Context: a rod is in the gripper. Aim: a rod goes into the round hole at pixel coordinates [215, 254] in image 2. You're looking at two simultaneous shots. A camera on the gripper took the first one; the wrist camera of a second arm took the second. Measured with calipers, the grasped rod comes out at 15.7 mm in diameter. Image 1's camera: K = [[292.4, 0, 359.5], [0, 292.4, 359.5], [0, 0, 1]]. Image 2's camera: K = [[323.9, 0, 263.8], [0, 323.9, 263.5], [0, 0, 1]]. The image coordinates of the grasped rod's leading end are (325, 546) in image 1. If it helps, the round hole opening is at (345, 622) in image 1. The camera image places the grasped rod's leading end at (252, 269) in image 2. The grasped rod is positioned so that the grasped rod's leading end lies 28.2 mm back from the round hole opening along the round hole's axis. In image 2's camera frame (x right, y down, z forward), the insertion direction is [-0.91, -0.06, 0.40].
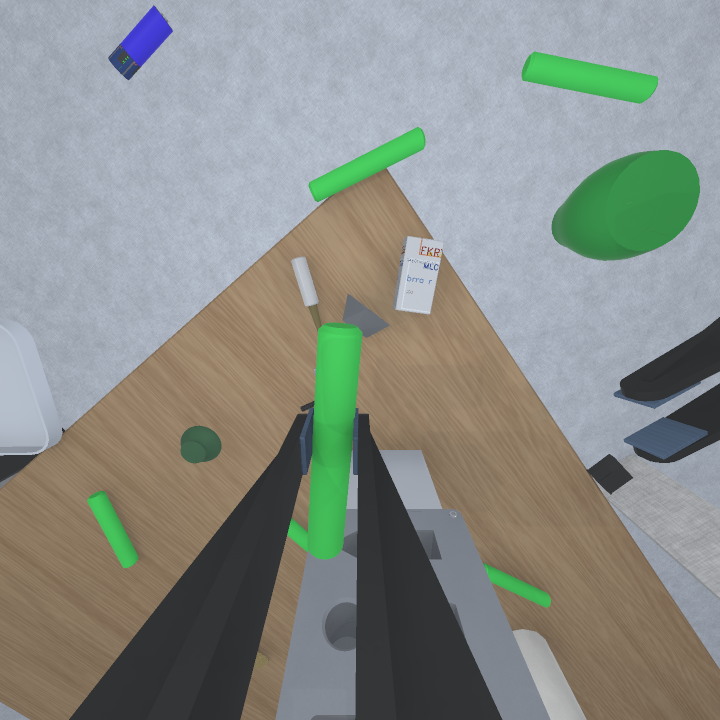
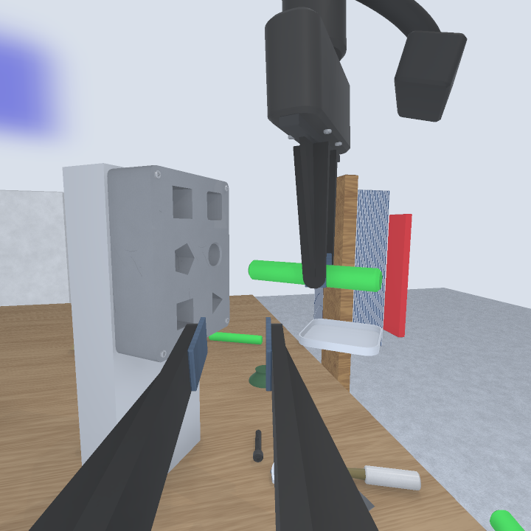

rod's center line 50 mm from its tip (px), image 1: (332, 446)
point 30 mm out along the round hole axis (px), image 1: (344, 567)
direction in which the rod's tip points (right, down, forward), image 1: [-0.09, 0.96, 0.26]
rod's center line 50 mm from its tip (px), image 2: (311, 274)
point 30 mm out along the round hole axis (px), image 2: (248, 256)
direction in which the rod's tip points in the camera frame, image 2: [-0.87, -0.06, 0.48]
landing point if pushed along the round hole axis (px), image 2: (221, 267)
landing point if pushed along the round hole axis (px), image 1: (327, 594)
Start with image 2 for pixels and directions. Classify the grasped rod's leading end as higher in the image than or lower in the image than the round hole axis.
lower
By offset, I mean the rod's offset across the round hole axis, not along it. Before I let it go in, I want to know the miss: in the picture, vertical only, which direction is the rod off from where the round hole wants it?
Down
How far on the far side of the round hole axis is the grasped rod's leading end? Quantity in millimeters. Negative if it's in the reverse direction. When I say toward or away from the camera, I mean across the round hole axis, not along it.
+10.7
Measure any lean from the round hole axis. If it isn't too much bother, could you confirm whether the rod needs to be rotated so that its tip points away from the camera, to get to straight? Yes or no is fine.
No
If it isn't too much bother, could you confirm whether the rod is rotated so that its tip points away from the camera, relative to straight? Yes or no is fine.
Yes
